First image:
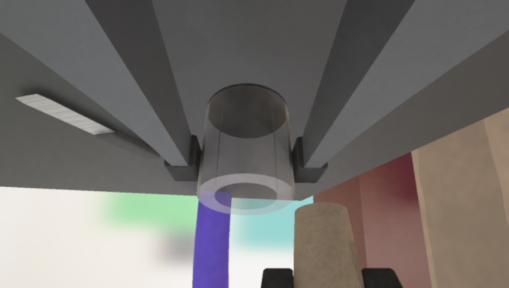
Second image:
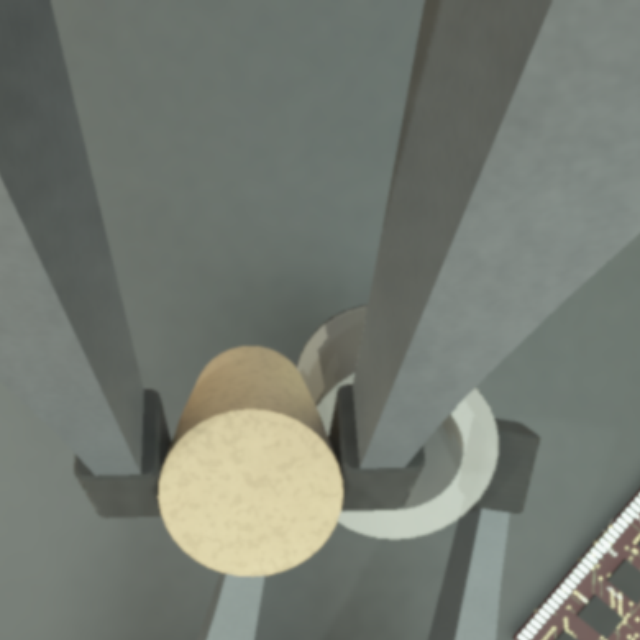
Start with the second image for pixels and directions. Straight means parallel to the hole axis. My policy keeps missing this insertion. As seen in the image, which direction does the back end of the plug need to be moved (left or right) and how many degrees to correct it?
Left, 1.6 degrees
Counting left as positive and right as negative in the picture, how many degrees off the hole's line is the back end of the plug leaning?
-1.6°
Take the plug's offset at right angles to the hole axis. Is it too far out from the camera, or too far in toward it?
Too far in toward the camera, 17 mm.
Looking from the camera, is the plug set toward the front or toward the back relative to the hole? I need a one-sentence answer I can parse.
It is set toward the front.
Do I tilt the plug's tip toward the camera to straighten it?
Yes.
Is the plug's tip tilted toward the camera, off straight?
No.
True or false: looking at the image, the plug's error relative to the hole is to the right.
False
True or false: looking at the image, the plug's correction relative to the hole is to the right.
True
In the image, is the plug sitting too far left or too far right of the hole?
Left
